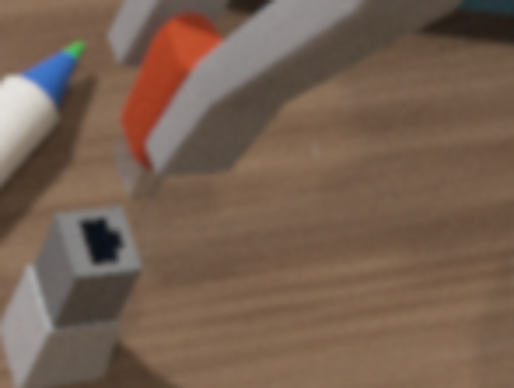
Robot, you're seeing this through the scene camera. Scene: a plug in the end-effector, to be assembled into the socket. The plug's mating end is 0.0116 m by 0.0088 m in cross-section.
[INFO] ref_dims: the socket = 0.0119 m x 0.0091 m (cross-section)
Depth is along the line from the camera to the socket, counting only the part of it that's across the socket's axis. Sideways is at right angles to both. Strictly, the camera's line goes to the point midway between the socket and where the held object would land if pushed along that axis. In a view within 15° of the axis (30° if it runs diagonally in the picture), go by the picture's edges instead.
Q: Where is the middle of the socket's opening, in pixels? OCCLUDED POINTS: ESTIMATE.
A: [99, 241]
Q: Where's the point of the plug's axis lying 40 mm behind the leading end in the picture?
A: [185, 68]
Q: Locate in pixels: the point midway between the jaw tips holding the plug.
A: [168, 101]
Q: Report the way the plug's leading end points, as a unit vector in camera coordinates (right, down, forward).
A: [-0.14, 0.58, 0.80]
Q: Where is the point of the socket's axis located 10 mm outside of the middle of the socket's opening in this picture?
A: [110, 217]
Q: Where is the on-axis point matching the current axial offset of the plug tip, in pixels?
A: [130, 175]
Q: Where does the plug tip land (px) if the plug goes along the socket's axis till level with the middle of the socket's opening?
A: [103, 240]
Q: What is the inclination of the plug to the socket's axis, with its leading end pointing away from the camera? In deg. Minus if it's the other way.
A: 0.0
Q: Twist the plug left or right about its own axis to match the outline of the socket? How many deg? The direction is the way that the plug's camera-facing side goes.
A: 0.0°
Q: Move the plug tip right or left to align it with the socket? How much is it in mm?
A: left, 0.8 mm
